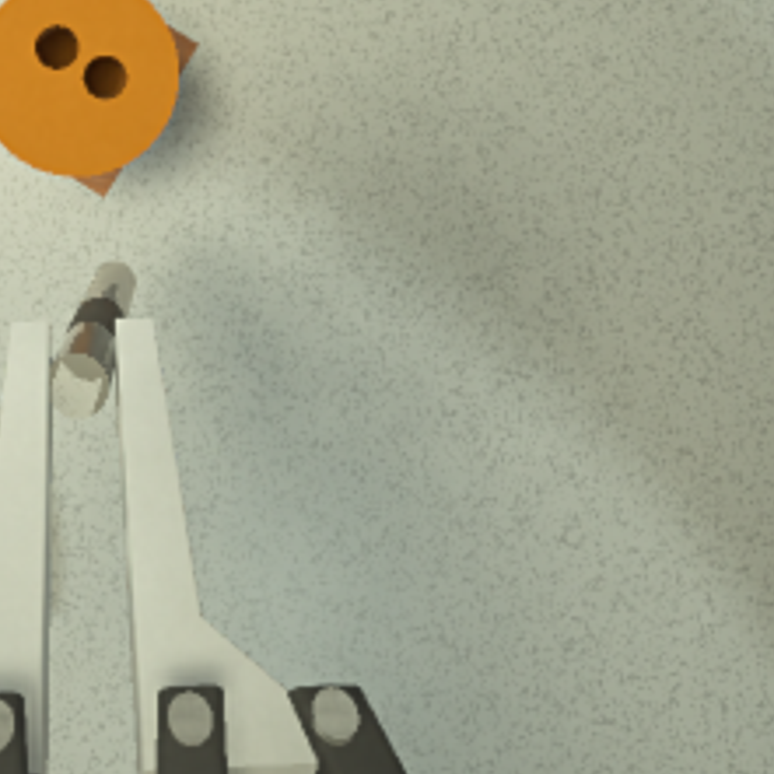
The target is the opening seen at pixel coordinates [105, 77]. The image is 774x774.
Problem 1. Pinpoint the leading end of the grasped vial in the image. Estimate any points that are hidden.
(114, 281)
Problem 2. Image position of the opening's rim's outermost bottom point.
(105, 99)
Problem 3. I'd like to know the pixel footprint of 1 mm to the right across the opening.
4.0
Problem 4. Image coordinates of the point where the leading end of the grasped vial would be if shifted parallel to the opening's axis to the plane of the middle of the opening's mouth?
(109, 256)
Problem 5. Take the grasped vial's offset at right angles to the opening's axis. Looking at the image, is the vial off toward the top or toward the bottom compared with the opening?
It's off toward the bottom of the image.
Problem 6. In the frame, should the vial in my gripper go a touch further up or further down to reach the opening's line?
up
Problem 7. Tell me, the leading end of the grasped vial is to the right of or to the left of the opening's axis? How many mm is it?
1.1 mm right
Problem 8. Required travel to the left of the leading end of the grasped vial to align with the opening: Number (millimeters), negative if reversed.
1.1
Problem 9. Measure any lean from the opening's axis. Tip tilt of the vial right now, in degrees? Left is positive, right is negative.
-8°
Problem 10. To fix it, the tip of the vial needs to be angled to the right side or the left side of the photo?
It needs to be angled to the left side.
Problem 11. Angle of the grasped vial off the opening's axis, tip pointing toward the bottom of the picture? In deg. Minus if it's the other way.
0
